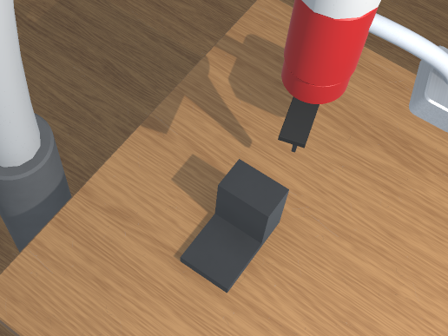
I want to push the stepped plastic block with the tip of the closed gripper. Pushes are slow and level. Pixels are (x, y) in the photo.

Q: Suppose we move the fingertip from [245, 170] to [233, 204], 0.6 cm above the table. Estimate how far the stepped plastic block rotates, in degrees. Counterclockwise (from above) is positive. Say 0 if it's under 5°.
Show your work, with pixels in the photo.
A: In the photo, it goes mostly down.
The center of mass is at [243, 214]. Projected to the push's height, it's at [241, 224].
The push's line passes left of the center of mass.
Pushing down, left of the center of mass, turns it counterclockwise.
Answer: 18
